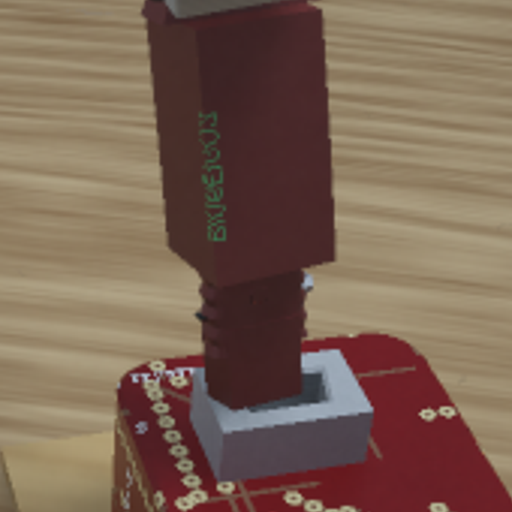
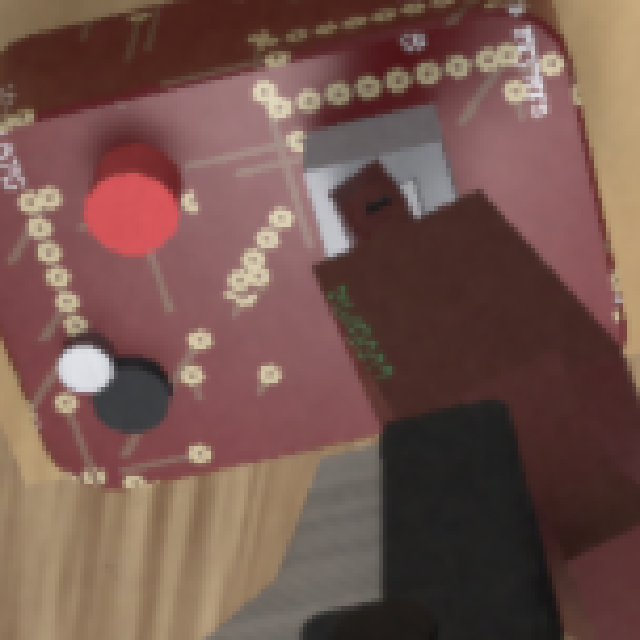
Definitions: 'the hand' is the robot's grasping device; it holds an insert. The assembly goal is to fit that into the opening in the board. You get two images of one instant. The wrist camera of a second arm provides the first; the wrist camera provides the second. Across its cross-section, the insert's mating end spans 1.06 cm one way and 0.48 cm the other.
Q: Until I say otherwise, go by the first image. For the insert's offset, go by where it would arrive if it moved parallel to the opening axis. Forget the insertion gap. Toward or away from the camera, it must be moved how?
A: Away from the camera
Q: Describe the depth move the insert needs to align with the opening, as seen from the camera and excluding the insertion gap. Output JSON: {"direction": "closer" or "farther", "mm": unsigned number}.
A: {"direction": "farther", "mm": 2.6}
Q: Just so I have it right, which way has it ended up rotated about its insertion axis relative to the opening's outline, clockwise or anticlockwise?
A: Anticlockwise
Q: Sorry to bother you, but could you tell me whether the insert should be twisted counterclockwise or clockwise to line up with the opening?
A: Clockwise
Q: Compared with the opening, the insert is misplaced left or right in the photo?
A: Left
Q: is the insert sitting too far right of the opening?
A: no
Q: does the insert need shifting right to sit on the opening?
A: yes
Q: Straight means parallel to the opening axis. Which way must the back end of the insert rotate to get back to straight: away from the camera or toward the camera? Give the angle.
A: Toward the camera, 12°
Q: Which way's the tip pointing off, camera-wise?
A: Toward the camera.
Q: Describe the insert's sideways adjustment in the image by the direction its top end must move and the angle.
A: Right, 9°
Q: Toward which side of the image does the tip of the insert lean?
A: Right
